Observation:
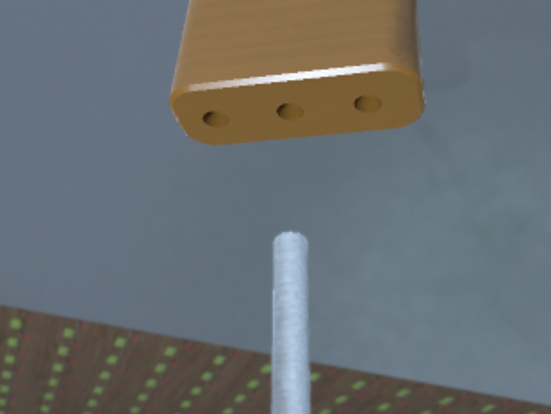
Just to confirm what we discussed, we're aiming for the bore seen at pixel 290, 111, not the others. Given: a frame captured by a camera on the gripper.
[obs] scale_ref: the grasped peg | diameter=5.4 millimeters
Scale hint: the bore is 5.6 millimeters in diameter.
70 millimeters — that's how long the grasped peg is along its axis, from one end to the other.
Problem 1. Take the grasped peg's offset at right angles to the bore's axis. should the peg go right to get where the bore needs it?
no

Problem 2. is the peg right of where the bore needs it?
yes

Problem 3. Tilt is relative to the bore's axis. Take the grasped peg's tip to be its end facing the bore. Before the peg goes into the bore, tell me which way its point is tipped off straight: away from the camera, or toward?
Away

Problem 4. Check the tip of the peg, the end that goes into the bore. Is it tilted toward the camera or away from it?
Away from it

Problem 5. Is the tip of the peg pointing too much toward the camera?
No

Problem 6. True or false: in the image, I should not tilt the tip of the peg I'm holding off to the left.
True

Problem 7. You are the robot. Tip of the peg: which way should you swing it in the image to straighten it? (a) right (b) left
a

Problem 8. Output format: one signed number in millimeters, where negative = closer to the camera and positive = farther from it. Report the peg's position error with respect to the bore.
-11.6

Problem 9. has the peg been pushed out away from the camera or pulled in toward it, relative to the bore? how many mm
pulled in toward the camera, 11.6 mm
